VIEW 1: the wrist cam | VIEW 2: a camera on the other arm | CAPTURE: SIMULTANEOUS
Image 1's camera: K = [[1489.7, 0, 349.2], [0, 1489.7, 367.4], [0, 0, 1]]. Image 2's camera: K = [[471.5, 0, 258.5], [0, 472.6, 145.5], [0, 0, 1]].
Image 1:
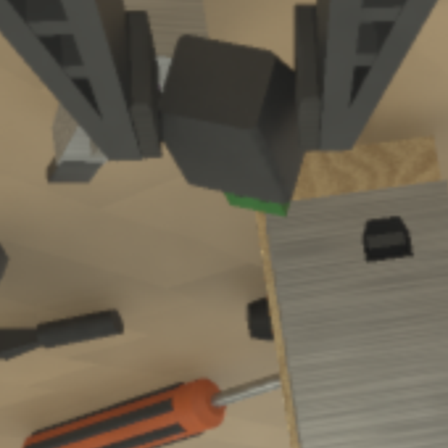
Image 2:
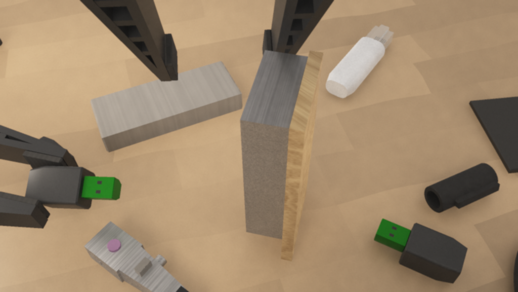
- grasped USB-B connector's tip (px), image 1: (265, 187)
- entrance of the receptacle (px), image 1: (386, 238)
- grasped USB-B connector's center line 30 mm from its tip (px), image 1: (221, 92)
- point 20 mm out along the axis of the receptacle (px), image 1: (394, 200)
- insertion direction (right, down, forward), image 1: [-0.04, 0.22, 0.98]
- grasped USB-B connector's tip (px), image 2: (117, 189)
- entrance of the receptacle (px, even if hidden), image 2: (257, 178)
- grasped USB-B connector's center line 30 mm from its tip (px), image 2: (42, 187)
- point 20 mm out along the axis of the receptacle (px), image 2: (209, 169)
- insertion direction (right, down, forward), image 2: [0.97, 0.17, -0.15]
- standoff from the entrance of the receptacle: 50 mm
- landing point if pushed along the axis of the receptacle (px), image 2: (244, 215)
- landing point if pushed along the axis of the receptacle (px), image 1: (269, 285)
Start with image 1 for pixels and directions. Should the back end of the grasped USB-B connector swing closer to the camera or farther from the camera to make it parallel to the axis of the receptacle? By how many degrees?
closer, 1°
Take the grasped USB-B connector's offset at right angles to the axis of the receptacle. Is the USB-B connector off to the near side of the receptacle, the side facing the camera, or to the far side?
near
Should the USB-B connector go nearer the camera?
No
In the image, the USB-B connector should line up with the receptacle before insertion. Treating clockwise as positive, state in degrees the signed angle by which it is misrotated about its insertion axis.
+24°
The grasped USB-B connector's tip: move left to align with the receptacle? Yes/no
no
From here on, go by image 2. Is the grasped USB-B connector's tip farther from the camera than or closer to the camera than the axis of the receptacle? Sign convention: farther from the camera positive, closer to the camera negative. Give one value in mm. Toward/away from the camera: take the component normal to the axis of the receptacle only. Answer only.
-16
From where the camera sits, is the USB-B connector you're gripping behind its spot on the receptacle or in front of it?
In front
